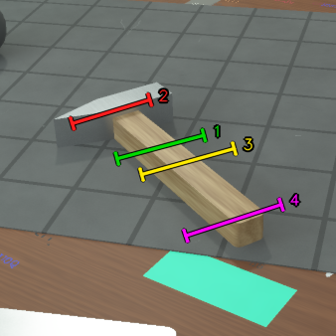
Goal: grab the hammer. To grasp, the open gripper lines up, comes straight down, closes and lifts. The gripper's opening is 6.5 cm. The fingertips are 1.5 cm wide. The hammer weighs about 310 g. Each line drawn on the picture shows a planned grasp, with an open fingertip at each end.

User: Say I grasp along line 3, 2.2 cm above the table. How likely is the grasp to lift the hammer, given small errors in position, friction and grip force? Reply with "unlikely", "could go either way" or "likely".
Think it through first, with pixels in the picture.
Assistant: Open fingertips: (141, 174) and (234, 148)
Way in: clear.
Between the pads: nothing. They close 0.5 cm short of it.
Answer: unlikely
